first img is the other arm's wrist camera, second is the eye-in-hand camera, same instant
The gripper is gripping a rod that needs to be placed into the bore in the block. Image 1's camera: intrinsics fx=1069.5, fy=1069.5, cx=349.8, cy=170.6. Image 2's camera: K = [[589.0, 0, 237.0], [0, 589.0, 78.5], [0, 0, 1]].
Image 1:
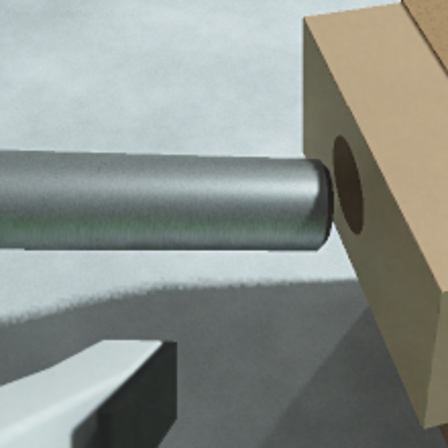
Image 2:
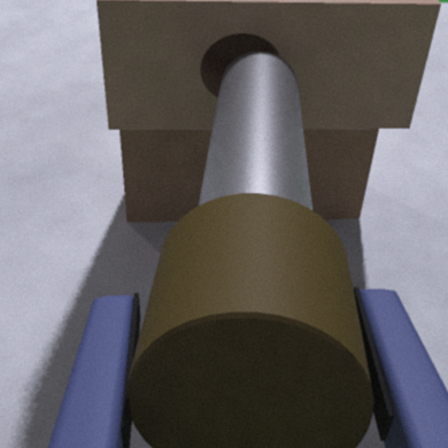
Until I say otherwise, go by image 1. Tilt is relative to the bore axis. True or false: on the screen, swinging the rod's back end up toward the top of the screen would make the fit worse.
True

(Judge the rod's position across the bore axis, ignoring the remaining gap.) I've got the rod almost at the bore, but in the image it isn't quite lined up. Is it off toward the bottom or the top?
bottom

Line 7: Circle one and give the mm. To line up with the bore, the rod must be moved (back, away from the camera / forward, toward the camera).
Back, away from the camera, 3.3 mm

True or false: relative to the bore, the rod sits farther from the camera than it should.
False

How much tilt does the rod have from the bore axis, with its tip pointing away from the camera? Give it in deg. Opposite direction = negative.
2

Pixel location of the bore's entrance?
(347, 185)

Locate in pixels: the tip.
(323, 205)

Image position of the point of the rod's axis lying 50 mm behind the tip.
(121, 201)

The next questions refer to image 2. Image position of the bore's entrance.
(241, 69)

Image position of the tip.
(259, 84)

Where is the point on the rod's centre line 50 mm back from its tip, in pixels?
(256, 171)

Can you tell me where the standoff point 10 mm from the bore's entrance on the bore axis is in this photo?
(243, 87)

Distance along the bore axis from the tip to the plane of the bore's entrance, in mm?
7.9 mm

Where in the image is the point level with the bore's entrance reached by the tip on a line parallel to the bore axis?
(256, 70)

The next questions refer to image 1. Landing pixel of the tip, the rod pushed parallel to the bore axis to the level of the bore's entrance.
(353, 199)

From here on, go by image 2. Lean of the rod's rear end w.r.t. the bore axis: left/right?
Left

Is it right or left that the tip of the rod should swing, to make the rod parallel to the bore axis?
Left
